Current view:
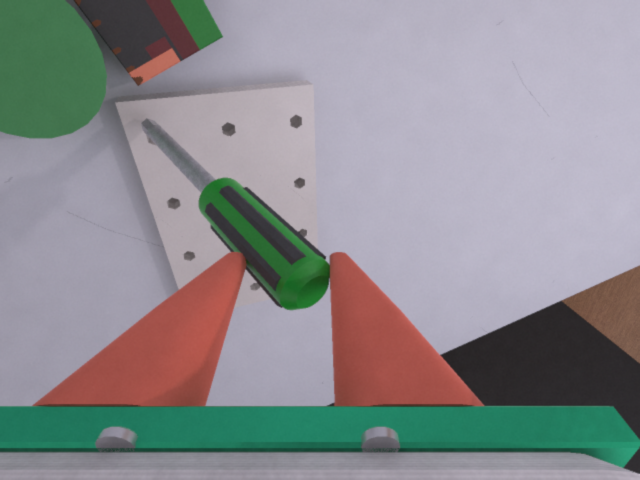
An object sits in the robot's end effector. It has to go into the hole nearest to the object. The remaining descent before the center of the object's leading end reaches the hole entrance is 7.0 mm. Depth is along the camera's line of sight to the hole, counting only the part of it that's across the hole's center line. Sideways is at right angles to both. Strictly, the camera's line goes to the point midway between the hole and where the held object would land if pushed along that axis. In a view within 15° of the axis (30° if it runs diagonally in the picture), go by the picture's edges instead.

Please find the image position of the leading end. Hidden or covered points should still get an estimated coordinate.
(148, 125)

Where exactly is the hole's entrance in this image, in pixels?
(154, 138)

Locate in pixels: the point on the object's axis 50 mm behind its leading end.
(190, 167)

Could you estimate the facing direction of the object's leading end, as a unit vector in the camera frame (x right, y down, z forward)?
[-0.62, -0.53, 0.59]

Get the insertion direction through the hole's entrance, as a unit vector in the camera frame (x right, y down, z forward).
[-0.32, -0.55, 0.78]

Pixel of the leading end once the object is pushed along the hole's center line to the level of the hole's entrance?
(149, 121)

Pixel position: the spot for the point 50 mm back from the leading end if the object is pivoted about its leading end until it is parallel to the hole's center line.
(139, 165)

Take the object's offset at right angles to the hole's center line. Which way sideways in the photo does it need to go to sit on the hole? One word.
right

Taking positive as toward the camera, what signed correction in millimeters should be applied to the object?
-7.7 mm

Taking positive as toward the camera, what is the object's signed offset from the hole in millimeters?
+7.7 mm

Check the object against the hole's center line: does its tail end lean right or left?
Right

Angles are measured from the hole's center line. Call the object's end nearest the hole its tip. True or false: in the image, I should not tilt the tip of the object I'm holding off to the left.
True
